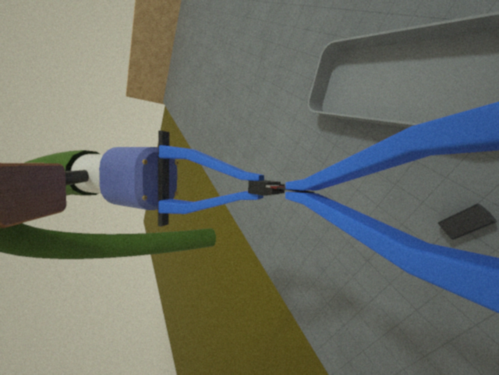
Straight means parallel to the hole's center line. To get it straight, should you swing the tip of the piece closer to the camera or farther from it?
closer

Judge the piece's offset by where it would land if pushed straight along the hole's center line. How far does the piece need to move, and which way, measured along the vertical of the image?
1.7 mm toward the bottom

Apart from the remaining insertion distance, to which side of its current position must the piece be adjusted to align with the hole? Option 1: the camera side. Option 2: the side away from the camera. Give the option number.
2

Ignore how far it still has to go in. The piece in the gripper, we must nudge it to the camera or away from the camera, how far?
Away from the camera, 10.9 mm.

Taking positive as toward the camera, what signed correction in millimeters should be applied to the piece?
-10.9 mm
